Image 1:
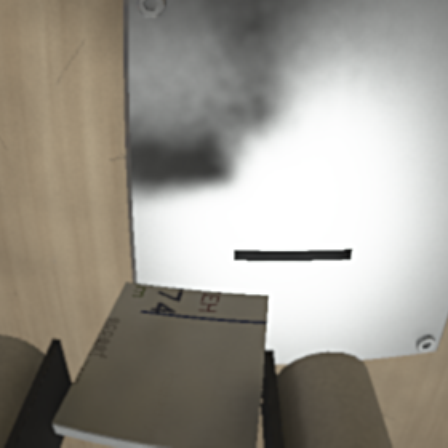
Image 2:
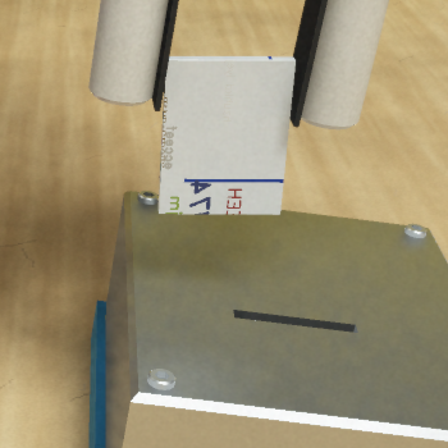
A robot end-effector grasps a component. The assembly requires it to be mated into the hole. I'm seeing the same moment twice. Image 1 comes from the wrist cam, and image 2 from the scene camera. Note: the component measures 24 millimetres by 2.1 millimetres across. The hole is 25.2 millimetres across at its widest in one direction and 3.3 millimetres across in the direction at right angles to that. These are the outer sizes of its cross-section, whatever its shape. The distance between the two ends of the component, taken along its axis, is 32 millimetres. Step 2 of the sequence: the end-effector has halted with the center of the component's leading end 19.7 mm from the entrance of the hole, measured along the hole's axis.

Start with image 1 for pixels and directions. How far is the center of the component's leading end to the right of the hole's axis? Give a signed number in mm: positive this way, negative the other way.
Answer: -18
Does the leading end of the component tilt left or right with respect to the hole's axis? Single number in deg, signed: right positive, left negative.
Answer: 6
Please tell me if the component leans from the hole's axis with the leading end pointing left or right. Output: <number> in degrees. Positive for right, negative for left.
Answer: 6
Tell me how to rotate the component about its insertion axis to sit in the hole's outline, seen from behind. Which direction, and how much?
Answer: Clockwise, 2 degrees
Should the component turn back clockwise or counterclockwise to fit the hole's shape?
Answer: clockwise
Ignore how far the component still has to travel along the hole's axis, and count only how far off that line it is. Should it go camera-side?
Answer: No.
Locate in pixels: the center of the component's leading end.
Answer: (196,293)
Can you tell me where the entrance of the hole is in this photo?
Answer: (293,255)
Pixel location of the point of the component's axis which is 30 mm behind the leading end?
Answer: (153,437)
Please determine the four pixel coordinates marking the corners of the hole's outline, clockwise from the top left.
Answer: (233,248), (353,248), (351,260), (232,261)
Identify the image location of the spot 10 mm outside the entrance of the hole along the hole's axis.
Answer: (299,284)
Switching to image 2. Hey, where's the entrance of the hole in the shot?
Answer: (295,321)
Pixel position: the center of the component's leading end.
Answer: (218,212)
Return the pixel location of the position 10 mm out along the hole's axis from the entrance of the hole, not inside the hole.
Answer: (305,278)
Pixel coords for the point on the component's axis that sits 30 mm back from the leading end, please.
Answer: (229,68)
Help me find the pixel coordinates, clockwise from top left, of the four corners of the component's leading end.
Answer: (158,209), (278,210), (280,215), (158,214)
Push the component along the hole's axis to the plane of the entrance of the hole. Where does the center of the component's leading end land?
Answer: (201,298)
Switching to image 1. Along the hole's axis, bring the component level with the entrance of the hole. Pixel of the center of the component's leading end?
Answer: (202,234)
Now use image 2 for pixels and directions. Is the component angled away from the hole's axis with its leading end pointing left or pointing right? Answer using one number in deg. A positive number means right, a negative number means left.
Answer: 6
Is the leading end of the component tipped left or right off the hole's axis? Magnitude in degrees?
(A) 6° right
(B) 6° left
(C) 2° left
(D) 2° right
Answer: A
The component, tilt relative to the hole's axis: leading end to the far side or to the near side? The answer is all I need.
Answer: Far side
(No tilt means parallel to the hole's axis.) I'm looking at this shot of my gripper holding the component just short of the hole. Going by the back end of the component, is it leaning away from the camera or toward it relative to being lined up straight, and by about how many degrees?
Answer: Toward the camera, 2°
